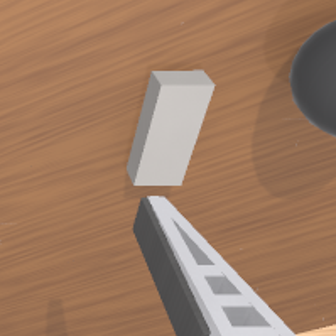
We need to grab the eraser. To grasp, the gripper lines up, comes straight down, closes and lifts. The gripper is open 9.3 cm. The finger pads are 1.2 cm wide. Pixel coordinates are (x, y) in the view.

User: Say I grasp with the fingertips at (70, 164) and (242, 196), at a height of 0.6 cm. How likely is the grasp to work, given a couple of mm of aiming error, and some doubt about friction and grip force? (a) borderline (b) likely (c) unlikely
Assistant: a
